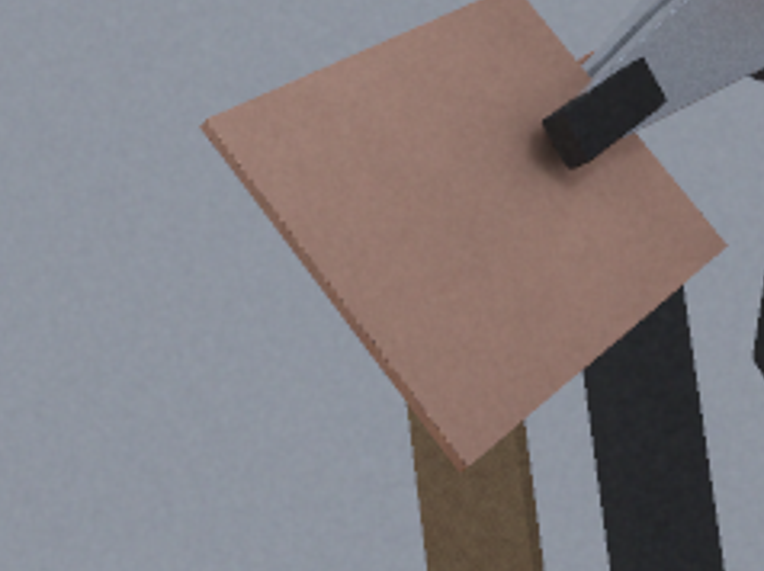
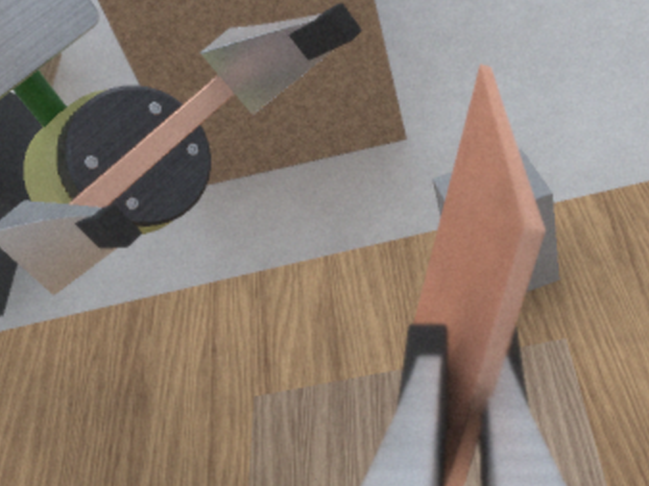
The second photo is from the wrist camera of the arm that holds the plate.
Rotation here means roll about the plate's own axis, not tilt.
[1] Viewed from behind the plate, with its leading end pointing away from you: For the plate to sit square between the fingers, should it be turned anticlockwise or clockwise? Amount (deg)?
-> Anticlockwise, 14.1 degrees
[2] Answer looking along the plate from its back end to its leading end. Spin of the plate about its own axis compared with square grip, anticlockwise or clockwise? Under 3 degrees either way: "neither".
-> Clockwise
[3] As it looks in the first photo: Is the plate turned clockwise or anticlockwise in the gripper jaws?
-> Anticlockwise
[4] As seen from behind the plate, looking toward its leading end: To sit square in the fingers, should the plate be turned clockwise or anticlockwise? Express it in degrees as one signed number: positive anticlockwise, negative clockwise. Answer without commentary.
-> 14.1
